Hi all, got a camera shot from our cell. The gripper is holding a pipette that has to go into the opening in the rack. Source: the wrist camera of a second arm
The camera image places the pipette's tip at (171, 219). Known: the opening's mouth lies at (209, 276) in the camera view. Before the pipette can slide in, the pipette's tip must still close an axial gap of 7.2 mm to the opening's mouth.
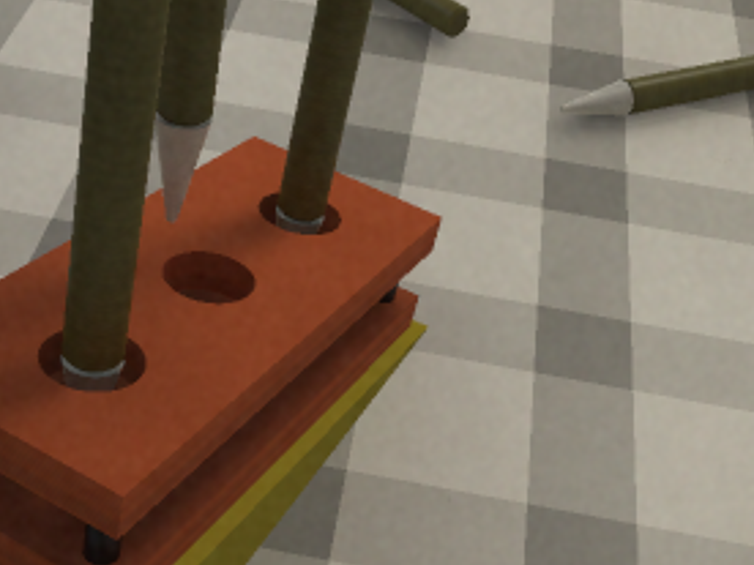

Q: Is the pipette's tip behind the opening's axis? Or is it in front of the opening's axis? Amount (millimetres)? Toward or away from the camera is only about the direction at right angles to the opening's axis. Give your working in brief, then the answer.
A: Tip at (171, 219), opening at (209, 276)
Gap along the axis ≈ 7.2 mm
Pushed straight in, it lands at (165, 258)
Its miss has a component of 11.2 px away from the viewer
Scale that way ≈ 3.36 px/mm
Offset = 11.2 / 3.36 = 3.3 mm
=> behind, 3.3 mm

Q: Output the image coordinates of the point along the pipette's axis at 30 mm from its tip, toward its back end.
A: (191, 36)

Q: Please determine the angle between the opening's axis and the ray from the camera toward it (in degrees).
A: 58 degrees
